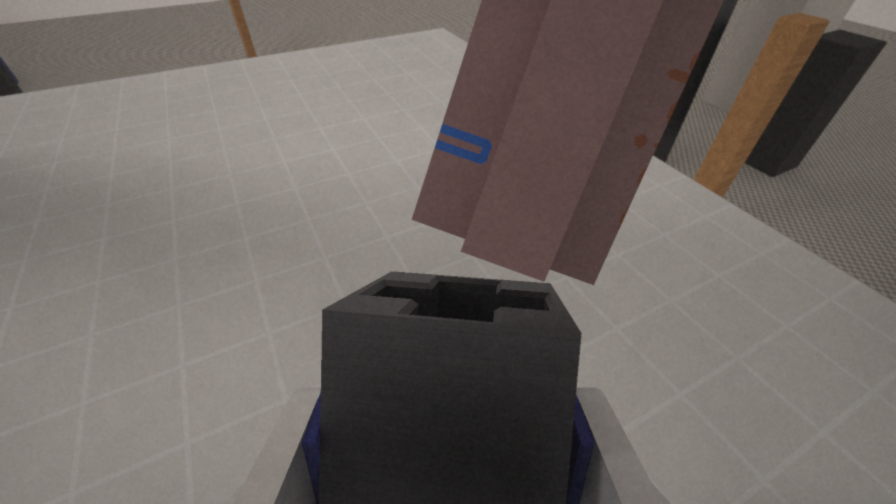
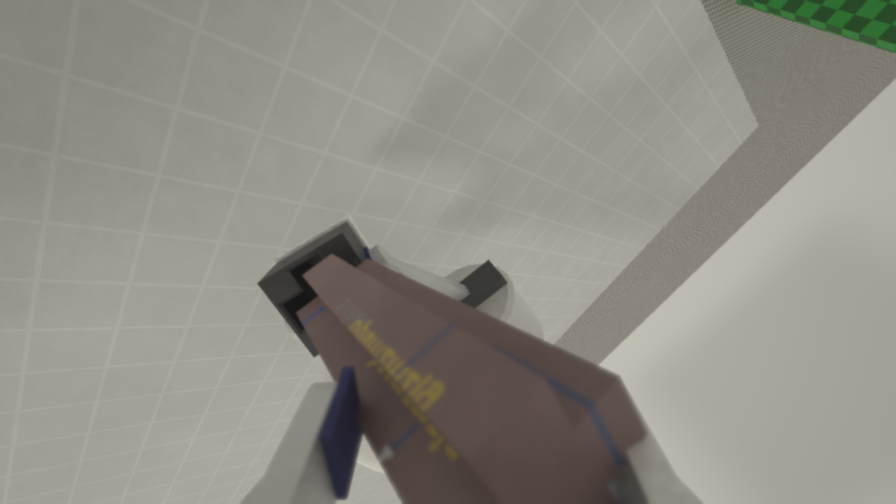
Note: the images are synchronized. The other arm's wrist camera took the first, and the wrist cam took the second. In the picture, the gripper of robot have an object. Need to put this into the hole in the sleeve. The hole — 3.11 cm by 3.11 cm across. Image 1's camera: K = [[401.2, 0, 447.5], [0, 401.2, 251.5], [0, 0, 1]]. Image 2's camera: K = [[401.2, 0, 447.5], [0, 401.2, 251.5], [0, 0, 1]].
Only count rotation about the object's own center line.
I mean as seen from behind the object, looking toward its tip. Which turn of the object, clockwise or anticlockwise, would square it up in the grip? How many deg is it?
31.7 degrees clockwise
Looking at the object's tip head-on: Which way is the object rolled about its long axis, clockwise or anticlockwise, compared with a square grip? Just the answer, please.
clockwise
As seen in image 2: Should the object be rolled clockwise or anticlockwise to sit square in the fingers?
clockwise
